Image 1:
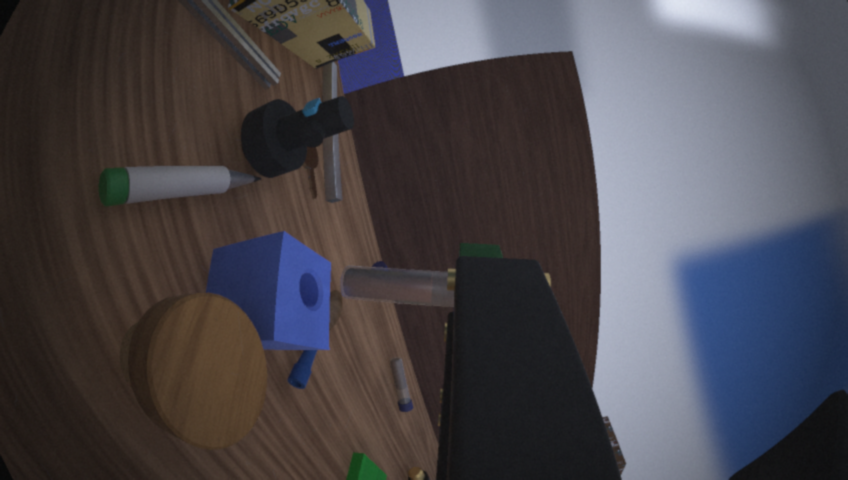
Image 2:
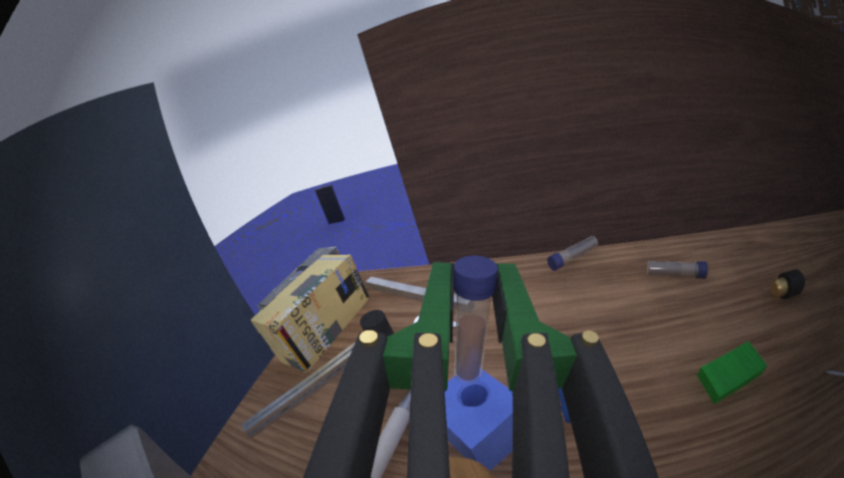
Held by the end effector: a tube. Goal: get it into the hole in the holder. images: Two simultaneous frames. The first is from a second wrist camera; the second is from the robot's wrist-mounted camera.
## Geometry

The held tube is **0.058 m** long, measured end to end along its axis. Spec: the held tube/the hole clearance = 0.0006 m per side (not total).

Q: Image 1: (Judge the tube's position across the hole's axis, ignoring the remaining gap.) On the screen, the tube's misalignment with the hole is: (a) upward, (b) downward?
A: (a) upward
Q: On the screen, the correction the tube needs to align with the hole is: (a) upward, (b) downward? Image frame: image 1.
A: (b) downward
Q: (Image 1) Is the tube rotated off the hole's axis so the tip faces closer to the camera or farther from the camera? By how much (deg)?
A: Closer, 8°
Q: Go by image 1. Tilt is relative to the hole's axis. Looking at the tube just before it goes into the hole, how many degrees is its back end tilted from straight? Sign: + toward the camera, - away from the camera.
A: -8°
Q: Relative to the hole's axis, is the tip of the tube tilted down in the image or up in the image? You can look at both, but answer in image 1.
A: Up
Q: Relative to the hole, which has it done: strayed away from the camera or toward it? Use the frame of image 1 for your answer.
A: away
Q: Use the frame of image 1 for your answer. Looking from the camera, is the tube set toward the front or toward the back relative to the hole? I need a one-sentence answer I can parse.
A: It is set toward the back.
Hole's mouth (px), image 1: (312, 289)
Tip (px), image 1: (345, 281)
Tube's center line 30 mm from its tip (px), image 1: (425, 287)
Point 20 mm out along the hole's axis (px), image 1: (357, 284)
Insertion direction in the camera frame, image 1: [-0.97, 0.16, 0.17]
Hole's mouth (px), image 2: (473, 393)
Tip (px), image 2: (467, 373)
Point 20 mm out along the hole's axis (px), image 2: (465, 370)
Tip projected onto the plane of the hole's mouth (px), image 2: (472, 389)
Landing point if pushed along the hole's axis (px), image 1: (314, 285)
